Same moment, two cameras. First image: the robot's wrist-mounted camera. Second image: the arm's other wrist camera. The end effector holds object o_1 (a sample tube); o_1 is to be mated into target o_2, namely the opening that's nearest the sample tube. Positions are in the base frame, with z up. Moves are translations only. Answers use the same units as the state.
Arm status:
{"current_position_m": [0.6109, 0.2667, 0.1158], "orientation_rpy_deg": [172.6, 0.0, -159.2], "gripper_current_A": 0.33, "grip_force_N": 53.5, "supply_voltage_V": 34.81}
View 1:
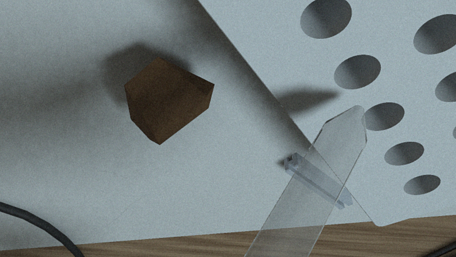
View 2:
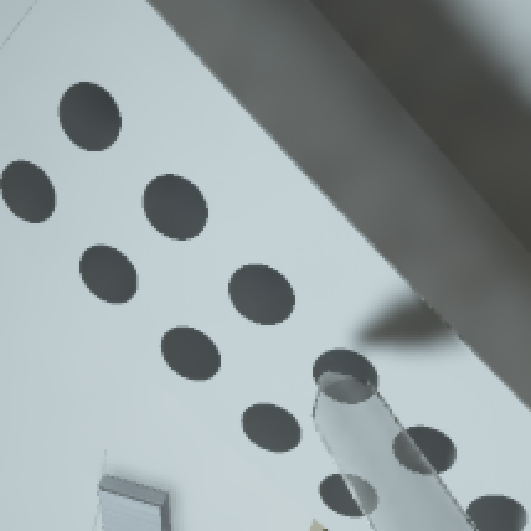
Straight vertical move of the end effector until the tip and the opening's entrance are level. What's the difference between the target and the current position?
[0.0000, 0.0000, -0.0078]

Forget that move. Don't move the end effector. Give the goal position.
[0.6109, 0.2667, 0.1158]
